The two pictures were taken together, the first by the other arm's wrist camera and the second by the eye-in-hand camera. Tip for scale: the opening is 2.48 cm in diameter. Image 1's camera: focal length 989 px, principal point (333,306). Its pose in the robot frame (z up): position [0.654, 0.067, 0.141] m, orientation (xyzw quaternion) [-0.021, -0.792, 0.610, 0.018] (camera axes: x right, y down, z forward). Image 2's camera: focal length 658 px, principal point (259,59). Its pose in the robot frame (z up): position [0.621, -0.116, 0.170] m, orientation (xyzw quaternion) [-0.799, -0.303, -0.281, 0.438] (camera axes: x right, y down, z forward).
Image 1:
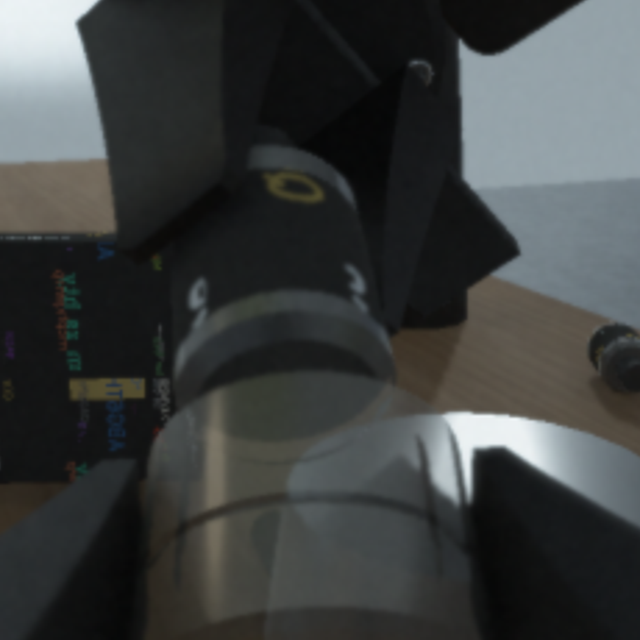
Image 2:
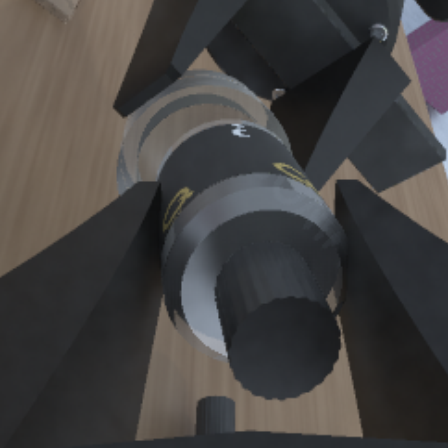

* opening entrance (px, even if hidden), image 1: (306,473)
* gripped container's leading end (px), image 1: (288,405)
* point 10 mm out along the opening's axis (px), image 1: (303,397)
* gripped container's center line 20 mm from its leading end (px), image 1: (271,279)
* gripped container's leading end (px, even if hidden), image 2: (225,183)
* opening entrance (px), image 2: (206,172)
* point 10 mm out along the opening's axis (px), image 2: (211,189)
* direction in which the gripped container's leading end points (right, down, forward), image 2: [-0.19, -0.19, 0.96]
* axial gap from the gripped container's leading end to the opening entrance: 7.2 mm
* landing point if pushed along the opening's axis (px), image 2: (221,171)
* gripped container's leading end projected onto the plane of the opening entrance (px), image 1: (290,462)
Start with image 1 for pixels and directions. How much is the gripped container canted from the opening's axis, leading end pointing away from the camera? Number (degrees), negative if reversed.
-2
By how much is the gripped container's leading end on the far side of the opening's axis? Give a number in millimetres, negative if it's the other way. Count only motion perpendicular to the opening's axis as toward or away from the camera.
-2.0
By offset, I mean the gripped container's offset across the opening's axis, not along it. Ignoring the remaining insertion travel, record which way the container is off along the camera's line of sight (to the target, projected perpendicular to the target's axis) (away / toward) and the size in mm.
Toward, 2.0 mm
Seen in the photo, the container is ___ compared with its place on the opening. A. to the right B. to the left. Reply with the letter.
B
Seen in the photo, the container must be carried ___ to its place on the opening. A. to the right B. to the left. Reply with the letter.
A
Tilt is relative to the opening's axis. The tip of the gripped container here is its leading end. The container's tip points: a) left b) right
b
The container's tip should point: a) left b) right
a
